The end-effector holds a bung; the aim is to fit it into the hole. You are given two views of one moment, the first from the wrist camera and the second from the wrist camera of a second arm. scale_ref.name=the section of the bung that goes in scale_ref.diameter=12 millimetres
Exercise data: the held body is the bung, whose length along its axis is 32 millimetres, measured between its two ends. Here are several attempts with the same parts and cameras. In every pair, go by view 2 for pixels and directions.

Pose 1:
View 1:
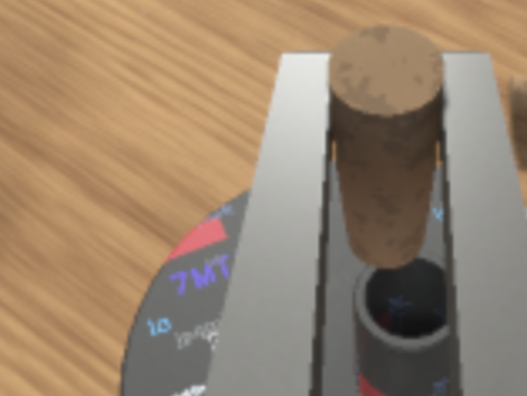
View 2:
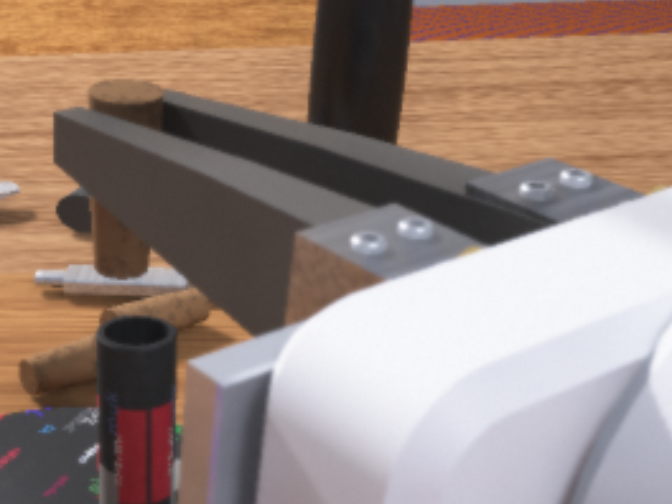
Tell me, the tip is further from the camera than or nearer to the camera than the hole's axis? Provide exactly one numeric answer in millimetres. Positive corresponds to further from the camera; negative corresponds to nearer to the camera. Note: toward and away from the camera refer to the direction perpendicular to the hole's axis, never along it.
-1.7
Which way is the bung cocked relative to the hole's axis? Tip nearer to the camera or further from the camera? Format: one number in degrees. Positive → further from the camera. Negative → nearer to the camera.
3
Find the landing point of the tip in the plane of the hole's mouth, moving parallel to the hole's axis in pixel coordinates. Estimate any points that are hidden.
[121, 335]
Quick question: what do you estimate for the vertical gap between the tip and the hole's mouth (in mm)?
13.5

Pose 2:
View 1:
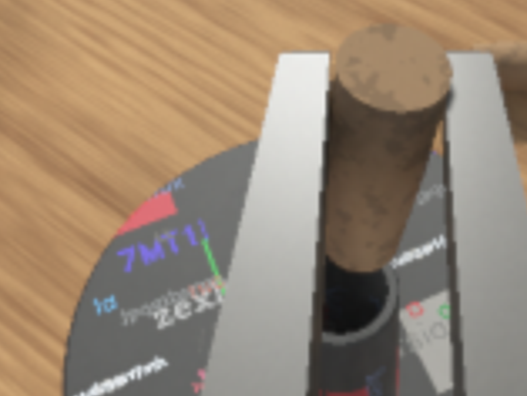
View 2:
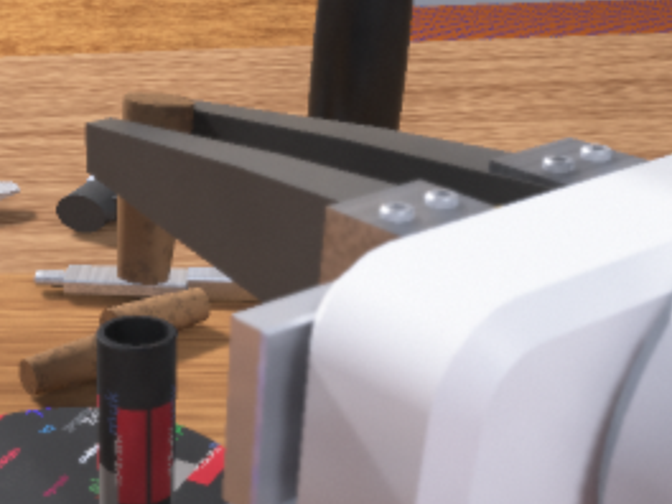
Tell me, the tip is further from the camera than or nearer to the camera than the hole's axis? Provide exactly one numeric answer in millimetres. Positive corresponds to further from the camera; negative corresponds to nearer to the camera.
3.0
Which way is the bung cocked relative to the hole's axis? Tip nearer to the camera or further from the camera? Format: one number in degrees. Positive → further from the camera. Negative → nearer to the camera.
-6
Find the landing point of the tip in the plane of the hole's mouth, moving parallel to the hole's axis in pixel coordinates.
[142, 324]
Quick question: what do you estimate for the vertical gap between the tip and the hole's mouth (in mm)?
9.8

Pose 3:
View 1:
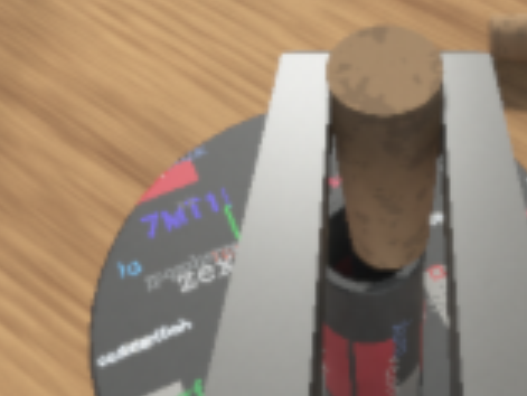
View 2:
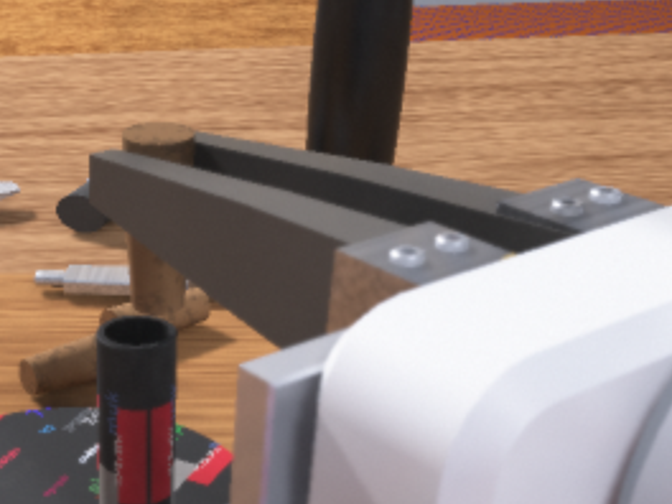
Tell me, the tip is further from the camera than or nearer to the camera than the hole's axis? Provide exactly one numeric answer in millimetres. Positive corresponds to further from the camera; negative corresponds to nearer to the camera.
-0.2
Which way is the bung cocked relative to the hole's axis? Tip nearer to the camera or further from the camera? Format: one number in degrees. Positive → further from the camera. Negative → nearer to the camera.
0
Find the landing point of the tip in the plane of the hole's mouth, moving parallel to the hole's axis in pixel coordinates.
[157, 331]
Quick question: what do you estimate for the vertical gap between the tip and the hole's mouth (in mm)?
5.6

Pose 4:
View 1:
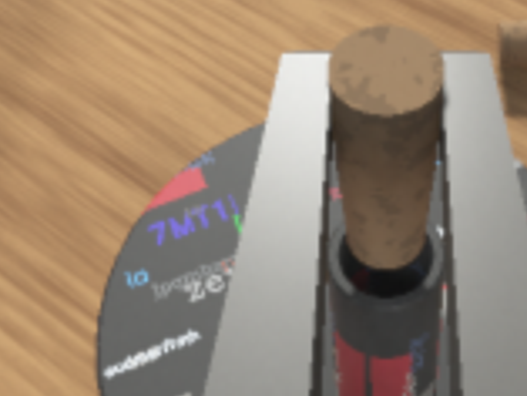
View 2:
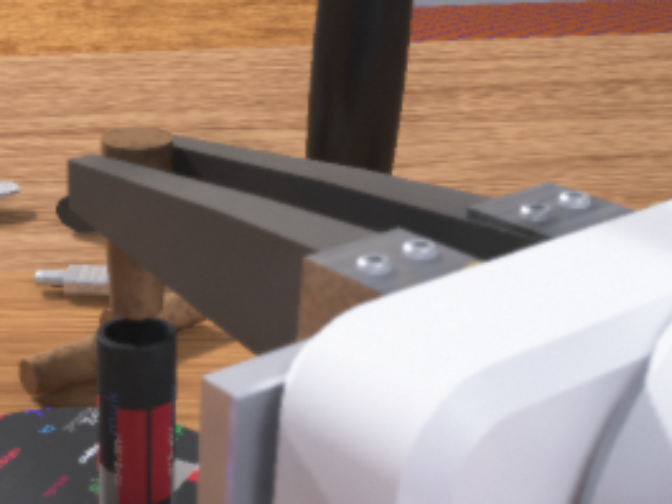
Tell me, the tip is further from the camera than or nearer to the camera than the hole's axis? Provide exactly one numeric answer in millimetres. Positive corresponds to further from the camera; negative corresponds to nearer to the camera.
0.0
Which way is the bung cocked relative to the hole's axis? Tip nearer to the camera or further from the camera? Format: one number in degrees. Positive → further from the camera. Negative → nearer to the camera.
0
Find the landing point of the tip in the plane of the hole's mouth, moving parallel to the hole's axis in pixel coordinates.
[136, 331]
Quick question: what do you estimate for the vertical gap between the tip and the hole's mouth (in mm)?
4.7

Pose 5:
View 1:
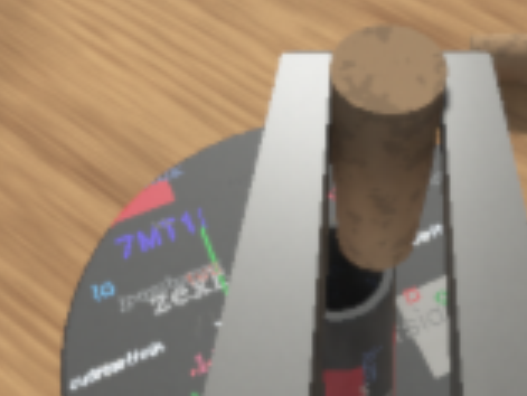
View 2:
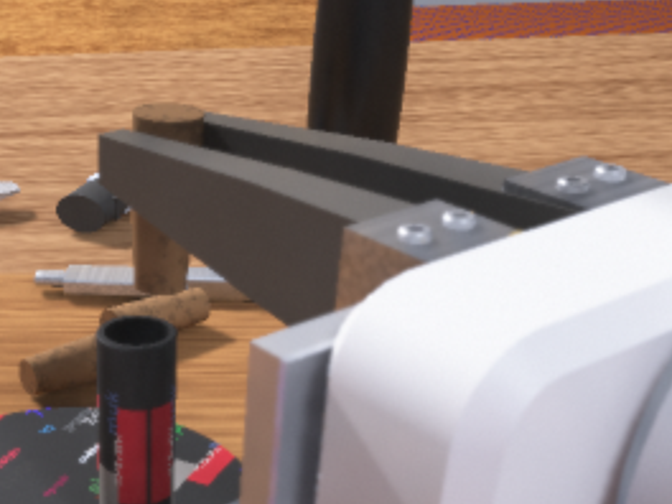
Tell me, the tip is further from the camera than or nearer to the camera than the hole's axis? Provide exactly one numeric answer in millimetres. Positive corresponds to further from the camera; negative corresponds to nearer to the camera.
3.1
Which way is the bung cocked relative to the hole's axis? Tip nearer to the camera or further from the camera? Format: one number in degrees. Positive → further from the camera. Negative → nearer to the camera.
-2
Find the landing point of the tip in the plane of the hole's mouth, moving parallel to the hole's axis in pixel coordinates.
[159, 324]
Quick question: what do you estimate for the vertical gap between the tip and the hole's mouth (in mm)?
7.9
